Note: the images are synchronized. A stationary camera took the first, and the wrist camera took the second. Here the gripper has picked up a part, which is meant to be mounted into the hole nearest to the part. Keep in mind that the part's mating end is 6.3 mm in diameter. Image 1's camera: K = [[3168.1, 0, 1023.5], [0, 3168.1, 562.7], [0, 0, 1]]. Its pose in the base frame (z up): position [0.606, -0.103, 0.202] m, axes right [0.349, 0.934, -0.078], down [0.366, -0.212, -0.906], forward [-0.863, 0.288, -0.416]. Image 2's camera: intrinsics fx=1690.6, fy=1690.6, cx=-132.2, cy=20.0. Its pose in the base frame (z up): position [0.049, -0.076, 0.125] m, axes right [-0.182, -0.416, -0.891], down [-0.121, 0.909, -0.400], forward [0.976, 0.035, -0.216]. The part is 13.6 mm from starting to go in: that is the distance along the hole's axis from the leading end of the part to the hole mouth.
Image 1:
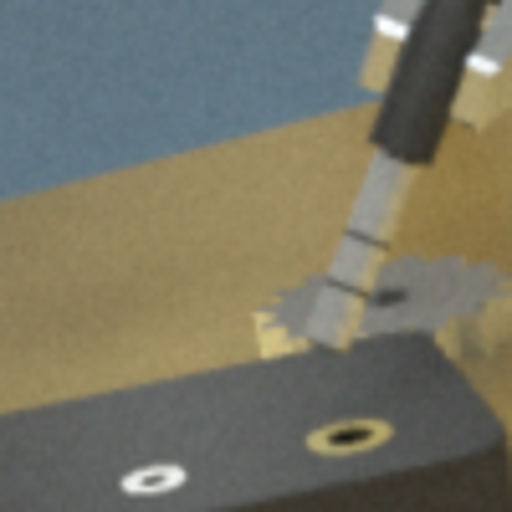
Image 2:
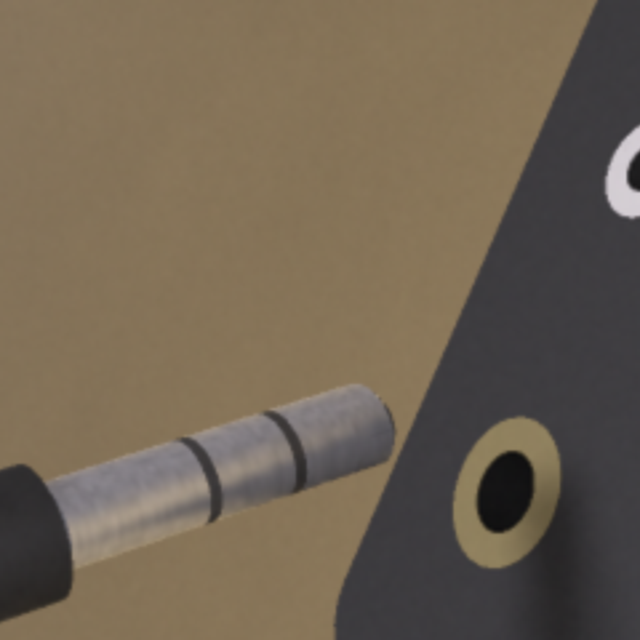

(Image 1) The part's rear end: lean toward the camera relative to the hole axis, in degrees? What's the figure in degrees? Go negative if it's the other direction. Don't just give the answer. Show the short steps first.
If it were straight, the part would be seen about 71° from end-on
It's seen about 89° from end-on
Its rear end leans 89 - 71 = 18° away from the camera, so its tip points toward the camera
Answer: -18
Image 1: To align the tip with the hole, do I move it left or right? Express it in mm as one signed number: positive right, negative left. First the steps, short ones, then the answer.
Tip at (324, 350), hole at (349, 436)
Gap along the axis ≈ 13.6 mm
Pushed straight in, it lands at (339, 437)
Its miss has a component of 9.8 px left
Scale that way ≈ 7.02 px/mm
Offset = 9.8 / 7.02 = 1.4 mm
Answer: +1.4
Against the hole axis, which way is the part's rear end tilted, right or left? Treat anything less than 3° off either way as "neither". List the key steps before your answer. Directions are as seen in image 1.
Tip at (324, 350)
50 mm back along its center line: (448, 24)
If it were straight, that would be at (262, 9)
The difference has a component of 184.2 px right
At about 7.24 px/mm, that's 184.2 / 7.24 = 25.4 mm
Its rear end leans asin(25.4 / 50) = 31° that way, so its tip points left
Answer: right
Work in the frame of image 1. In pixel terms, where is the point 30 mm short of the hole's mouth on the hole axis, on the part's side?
(314, 241)
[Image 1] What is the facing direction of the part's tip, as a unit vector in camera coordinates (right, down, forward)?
[-0.36, 0.93, 0.01]
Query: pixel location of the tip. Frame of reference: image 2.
(376, 420)
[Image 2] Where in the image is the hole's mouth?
(505, 491)
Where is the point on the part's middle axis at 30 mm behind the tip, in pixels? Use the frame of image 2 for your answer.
(38, 532)
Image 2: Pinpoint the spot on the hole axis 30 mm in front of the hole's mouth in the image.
(187, 358)
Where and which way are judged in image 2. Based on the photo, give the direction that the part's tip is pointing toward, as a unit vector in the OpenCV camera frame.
[0.91, -0.18, 0.36]
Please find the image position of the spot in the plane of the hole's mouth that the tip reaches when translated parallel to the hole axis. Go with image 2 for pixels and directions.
(517, 479)
